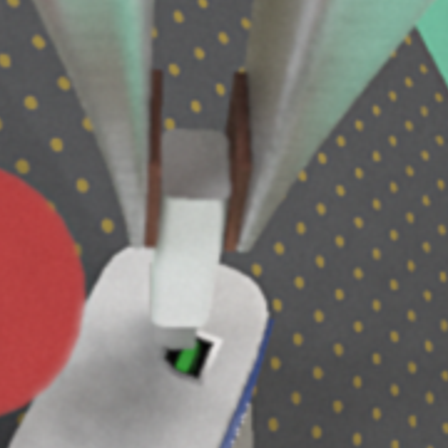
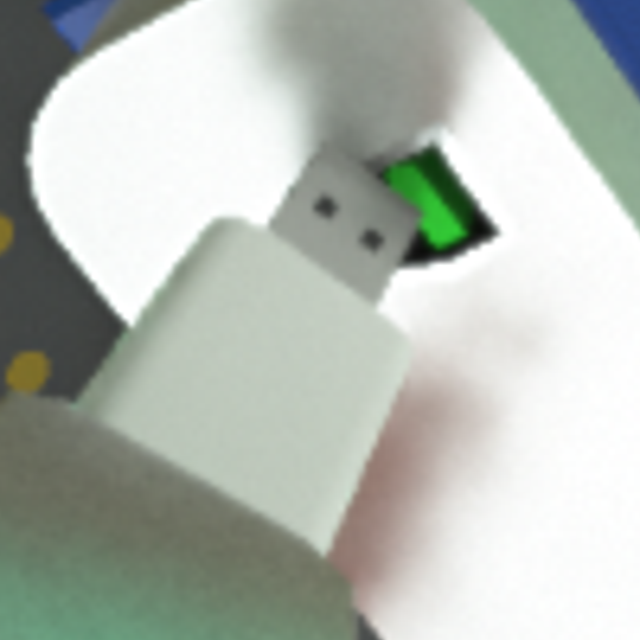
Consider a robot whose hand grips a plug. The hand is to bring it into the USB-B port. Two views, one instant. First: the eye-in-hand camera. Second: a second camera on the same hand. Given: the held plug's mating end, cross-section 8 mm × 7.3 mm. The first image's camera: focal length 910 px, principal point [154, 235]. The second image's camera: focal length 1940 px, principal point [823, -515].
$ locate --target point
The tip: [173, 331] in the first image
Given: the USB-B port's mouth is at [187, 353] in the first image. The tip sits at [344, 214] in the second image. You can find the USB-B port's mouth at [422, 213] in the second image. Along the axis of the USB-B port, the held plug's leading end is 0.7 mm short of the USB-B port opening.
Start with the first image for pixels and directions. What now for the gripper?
Swing the plug's rear end 6.6 degrees towards the camera, pivoting on its tip. Turn it 22.6 degrees clockwise, as seen from its rear end. Move the plug 3.1 mm right and 3.9 mm towards the camera. Then guide it straight in.
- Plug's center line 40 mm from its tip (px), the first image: [192, 187]
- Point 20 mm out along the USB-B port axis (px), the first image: [195, 301]
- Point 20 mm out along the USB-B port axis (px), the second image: [353, 440]
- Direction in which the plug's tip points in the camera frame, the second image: [0.07, -0.18, 0.98]
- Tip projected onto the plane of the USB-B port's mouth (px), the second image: [347, 208]
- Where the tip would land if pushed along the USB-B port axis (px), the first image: [173, 332]

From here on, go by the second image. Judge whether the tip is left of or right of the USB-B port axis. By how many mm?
Left, 4.8 mm

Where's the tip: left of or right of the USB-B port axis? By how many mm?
Left, 4.8 mm
